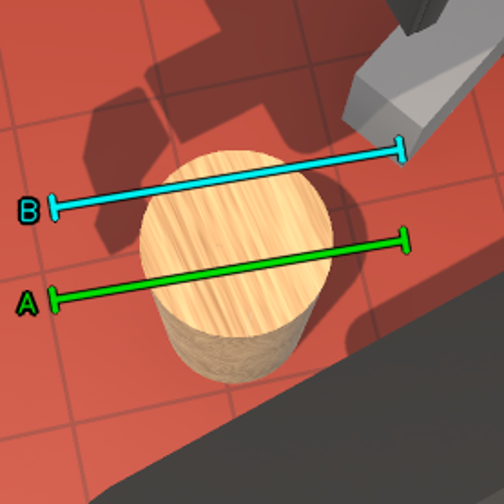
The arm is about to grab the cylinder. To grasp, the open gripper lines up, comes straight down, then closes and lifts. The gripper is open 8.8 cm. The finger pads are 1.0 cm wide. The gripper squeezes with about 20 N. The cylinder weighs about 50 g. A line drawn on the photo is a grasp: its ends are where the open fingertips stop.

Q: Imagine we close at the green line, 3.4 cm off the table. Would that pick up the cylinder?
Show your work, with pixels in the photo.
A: Open fingertips: (53, 299) and (404, 240)
Way in: clear.
The fingers overlap it by 3.4 cm from their tips.
Width at the pads: 3.9 cm
Once gripped, the pads press on it head-on.
Weight: about 50 g
Center of mass: (235, 284), 0.4 cm horizontally from the middle of where it's gripped
The pads can hold that.
Answer: Yes.
